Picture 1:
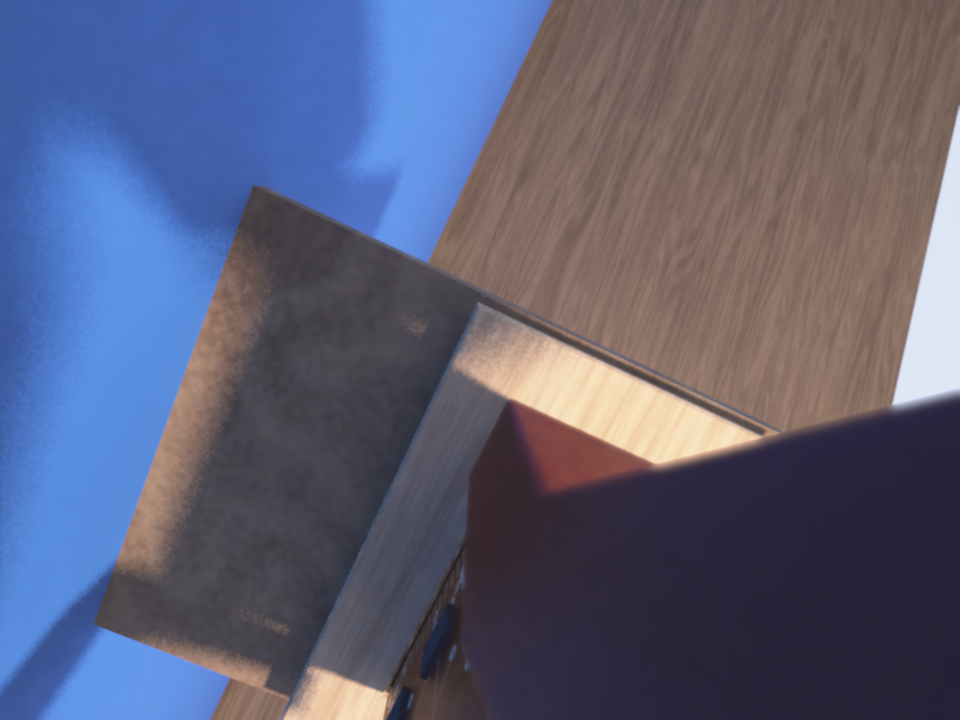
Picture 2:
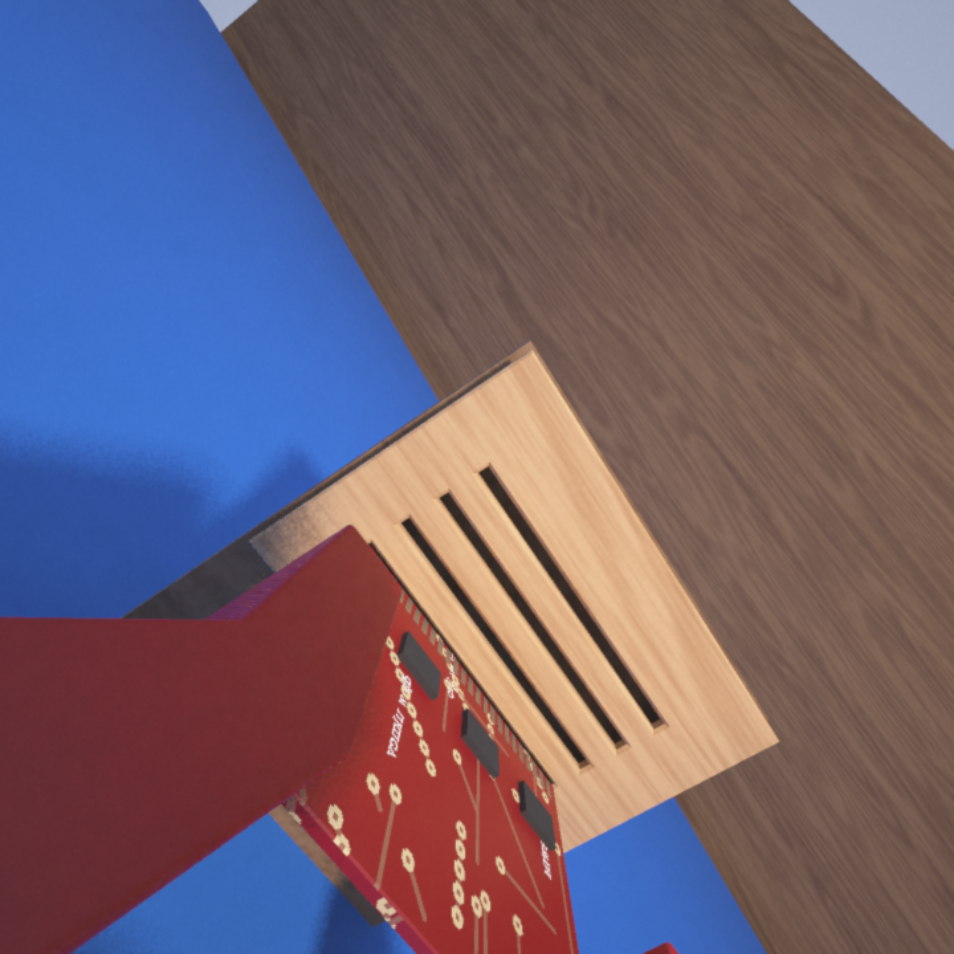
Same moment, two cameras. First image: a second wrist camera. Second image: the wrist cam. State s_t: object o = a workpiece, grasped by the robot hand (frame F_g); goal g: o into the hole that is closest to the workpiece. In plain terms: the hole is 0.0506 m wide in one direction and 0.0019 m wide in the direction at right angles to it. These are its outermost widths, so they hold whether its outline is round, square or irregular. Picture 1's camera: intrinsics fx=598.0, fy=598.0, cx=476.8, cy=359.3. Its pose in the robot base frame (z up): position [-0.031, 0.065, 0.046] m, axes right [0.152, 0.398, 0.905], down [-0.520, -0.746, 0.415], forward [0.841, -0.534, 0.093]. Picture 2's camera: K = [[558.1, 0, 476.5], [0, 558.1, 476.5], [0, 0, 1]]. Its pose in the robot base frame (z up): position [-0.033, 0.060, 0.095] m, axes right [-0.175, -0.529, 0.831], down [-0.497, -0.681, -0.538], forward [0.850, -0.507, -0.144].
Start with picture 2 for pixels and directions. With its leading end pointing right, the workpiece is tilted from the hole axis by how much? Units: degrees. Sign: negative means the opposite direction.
0
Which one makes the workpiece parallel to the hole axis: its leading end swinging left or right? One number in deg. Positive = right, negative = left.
0
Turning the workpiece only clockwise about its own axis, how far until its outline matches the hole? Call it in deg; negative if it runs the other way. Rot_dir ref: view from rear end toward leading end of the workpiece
0
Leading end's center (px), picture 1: (461, 566)
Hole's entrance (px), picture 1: (460, 565)
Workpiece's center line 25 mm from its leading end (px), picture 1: (452, 705)
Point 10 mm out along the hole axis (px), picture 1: (457, 610)
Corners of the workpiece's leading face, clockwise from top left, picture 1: (532, 417), (543, 422), (398, 696), (389, 692)
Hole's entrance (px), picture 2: (462, 674)
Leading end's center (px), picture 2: (462, 674)
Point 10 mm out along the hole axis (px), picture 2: (459, 717)
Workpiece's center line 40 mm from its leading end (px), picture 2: (445, 950)
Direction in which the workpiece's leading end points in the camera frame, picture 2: [0.01, -0.24, 0.97]
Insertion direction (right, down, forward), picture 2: [0.01, -0.24, 0.97]
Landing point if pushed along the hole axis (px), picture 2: (462, 674)
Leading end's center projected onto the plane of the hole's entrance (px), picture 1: (461, 565)
